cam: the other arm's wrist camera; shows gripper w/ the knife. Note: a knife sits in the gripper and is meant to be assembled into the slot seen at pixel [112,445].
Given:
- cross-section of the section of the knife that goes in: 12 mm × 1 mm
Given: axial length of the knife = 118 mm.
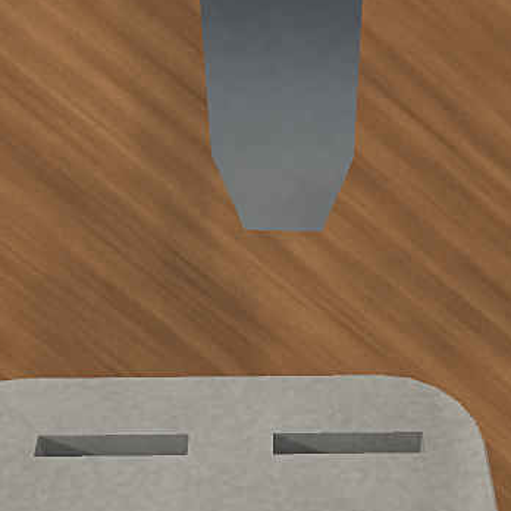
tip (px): (283, 228)
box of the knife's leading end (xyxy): [244, 226, 321, 231]
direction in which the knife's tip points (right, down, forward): [0.00, 0.65, 0.76]
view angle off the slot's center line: 41 deg
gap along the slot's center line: 10.6 mm
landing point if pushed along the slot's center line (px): (284, 315)
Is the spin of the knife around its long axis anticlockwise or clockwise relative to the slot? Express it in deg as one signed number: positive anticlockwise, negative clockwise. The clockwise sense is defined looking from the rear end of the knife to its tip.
-3
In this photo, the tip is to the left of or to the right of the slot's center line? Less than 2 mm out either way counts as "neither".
right
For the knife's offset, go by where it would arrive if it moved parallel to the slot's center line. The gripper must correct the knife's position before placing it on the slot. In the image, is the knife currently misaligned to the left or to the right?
To the right
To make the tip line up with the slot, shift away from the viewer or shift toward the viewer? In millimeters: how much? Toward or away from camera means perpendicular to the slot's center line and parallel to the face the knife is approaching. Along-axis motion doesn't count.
toward, 14.7 mm
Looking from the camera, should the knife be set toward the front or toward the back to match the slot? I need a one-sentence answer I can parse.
It should be set toward the front.
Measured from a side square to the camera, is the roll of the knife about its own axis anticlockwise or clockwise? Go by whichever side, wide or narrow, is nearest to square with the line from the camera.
clockwise
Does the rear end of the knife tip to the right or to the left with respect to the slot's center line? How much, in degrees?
0 deg
